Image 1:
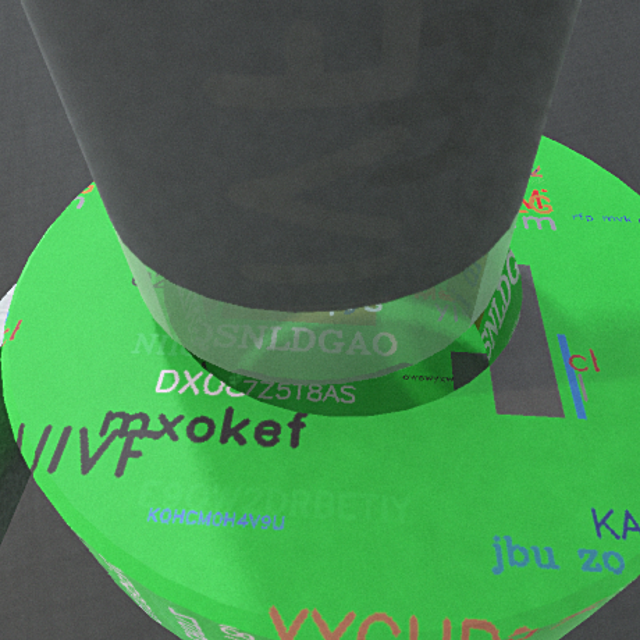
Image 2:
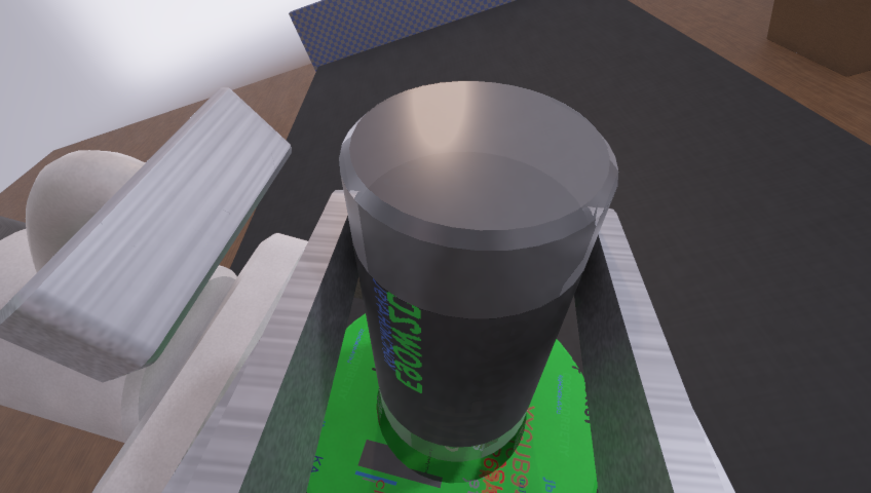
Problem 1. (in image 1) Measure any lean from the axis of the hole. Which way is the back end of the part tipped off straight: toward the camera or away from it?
The back end is tipped toward the camera.
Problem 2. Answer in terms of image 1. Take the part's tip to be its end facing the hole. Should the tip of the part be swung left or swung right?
It should be swung left.
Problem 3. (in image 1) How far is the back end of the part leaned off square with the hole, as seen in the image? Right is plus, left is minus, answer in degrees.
-2°
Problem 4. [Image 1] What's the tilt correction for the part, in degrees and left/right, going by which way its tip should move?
2° left
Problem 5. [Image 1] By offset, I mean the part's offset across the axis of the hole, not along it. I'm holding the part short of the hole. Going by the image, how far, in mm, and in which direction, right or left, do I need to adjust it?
3 mm, right
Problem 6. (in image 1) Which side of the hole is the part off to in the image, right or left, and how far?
Left, 3 mm
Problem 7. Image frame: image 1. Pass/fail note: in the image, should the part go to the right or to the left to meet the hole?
To the right
